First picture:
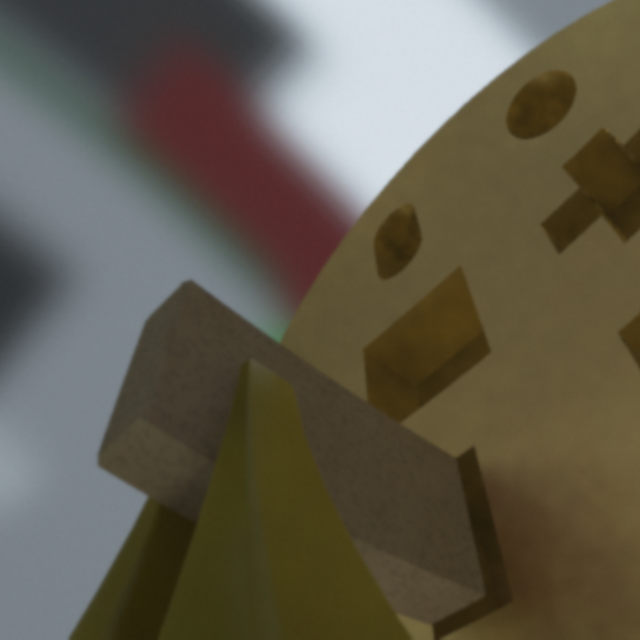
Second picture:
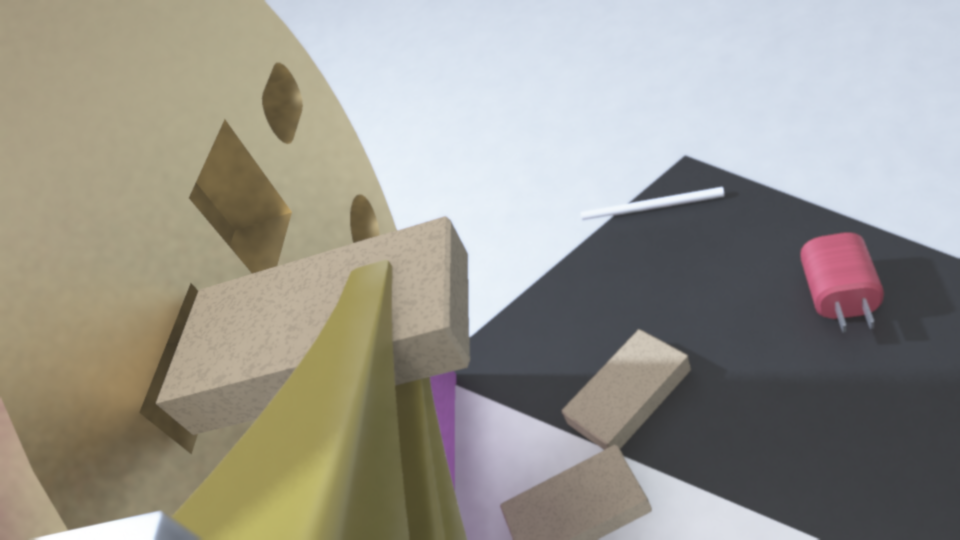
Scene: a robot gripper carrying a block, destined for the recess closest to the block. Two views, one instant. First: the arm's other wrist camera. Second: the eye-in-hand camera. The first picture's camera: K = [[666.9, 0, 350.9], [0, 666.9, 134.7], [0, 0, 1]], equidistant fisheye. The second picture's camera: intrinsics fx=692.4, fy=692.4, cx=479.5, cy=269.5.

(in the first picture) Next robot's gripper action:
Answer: It's lined up and straight, so guide it straight in.
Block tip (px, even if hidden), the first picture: [447, 539]
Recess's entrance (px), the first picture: [456, 538]
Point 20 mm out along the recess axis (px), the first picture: [382, 501]
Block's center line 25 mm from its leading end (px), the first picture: [351, 490]
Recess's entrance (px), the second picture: [191, 364]
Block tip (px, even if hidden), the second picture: [193, 359]
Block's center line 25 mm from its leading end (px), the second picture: [285, 334]
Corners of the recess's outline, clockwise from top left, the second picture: [190, 282], [231, 326], [191, 454], [139, 412]
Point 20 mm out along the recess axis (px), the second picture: [264, 344]
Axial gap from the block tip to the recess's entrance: 1.4 mm
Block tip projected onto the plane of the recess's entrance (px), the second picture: [188, 361]
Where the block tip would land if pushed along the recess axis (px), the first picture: [451, 541]
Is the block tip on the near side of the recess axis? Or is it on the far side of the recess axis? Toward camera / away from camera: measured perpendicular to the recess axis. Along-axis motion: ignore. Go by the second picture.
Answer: Near side
